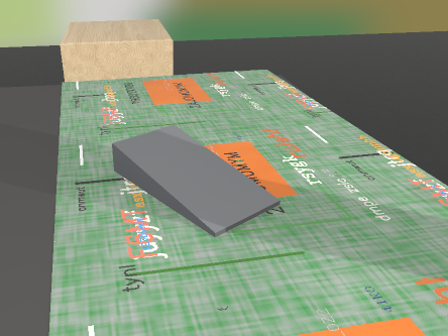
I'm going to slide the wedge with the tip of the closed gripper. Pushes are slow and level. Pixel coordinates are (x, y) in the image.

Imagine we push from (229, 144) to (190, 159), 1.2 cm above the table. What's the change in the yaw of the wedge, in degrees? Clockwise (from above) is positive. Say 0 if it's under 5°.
0
